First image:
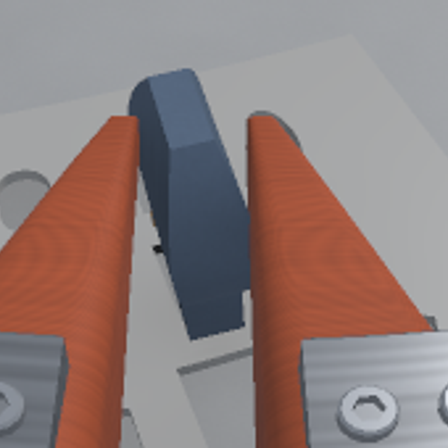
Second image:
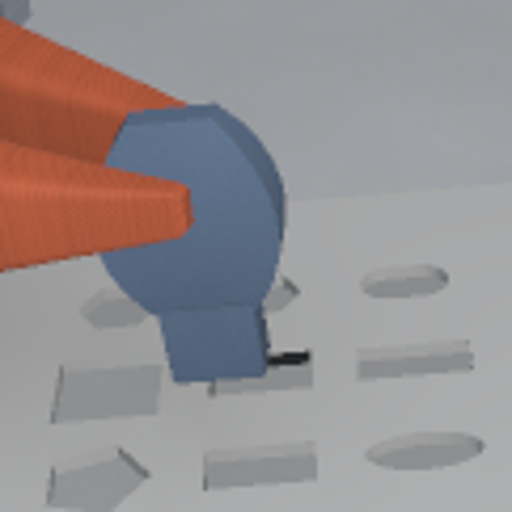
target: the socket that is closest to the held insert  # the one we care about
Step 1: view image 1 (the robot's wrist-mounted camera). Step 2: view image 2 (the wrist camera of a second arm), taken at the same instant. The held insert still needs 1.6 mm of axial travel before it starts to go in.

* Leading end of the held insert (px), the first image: (205, 297)
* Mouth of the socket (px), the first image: (196, 275)
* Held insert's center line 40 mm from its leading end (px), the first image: (181, 124)
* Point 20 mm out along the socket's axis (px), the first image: (191, 192)
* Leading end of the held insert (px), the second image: (223, 366)
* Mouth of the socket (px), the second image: (261, 373)
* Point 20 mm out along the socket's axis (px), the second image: (245, 266)
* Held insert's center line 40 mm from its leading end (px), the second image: (174, 134)
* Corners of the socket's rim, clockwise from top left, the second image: (211, 359), (311, 350), (312, 387), (209, 396)
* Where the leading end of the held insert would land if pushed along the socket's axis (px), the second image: (224, 374)
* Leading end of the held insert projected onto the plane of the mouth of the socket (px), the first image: (205, 303)
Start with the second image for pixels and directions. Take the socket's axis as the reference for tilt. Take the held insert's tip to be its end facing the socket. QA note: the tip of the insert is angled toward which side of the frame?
Right
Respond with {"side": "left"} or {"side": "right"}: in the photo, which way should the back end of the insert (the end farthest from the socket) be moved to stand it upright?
{"side": "right"}
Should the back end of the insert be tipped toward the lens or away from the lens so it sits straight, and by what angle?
Toward the lens, 3.7°
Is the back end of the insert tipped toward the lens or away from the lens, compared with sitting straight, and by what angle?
Away from the lens, 3.7°
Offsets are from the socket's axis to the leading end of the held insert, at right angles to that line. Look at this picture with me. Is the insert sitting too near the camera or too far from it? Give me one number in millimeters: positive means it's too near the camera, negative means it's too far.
-1.1 mm
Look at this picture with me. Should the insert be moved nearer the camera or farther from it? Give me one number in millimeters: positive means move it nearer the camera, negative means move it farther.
+1.1 mm
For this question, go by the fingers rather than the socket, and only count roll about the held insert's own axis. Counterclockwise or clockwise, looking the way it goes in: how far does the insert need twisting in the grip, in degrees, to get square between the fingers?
clockwise, 14.7 degrees
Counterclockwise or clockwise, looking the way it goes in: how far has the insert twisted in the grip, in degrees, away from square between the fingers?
counterclockwise, 14.7 degrees
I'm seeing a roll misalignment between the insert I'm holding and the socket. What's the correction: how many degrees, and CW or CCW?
4.3° CCW
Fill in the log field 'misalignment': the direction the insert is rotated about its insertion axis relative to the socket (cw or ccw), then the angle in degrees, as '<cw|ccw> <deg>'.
cw 4.3
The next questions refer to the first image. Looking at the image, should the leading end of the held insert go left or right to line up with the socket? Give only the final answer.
Left
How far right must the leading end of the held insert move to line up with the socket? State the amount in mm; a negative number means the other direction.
-1.2
